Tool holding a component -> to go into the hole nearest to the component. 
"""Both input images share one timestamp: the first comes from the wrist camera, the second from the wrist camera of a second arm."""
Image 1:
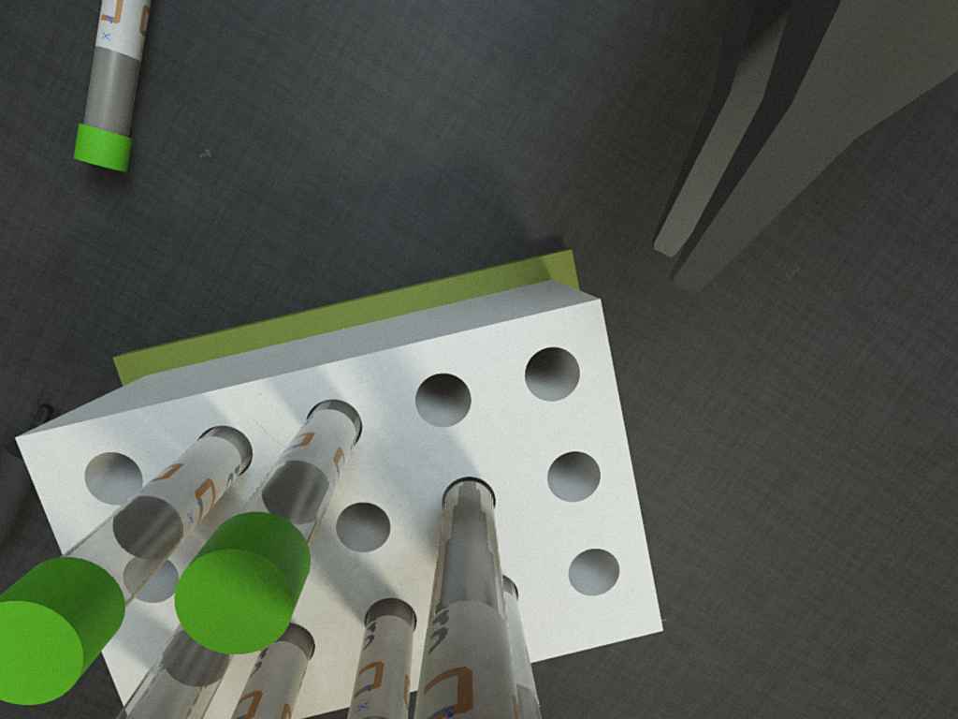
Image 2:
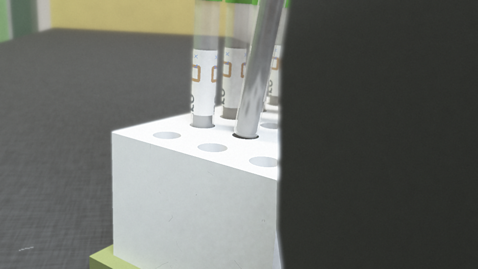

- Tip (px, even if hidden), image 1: x=468, y=503
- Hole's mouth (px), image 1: x=468, y=502
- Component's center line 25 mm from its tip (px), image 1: x=468, y=553
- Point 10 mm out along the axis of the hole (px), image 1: x=471, y=525
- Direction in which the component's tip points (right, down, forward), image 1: [-0.01, -0.07, 1.00]
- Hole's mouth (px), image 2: x=245, y=135
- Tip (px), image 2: x=245, y=133
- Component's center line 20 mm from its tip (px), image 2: x=255, y=83
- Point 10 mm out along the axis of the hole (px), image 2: x=247, y=110
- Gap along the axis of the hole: 0.7 mm
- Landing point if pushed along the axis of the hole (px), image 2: x=245, y=135
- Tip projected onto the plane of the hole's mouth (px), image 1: x=468, y=502
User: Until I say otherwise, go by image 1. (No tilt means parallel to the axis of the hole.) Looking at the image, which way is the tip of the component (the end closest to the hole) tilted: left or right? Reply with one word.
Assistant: right
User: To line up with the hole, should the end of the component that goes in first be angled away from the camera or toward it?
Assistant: toward
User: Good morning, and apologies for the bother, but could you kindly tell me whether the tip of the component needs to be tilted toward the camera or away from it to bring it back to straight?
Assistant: Toward
